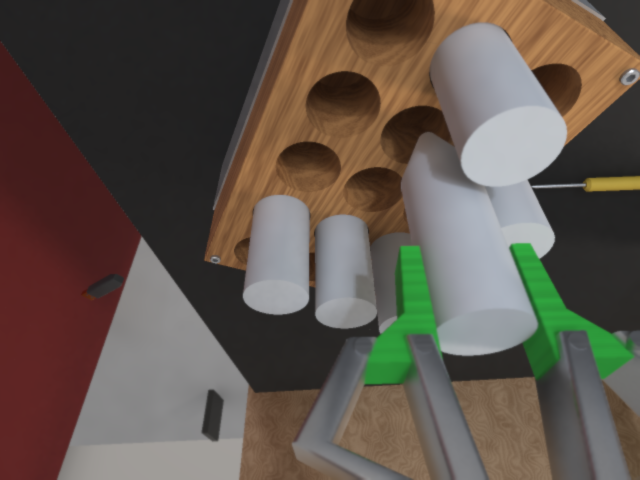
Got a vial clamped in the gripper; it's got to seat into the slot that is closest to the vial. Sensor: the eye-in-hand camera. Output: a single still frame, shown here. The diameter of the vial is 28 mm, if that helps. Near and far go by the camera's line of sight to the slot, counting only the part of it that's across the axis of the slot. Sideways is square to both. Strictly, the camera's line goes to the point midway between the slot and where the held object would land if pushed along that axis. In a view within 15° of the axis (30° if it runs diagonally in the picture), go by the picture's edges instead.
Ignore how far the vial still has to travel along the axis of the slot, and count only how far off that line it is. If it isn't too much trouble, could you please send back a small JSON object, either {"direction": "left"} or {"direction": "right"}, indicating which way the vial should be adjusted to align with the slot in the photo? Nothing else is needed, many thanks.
{"direction": "left"}
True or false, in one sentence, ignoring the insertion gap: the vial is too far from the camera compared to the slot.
True, it is too far from the camera.
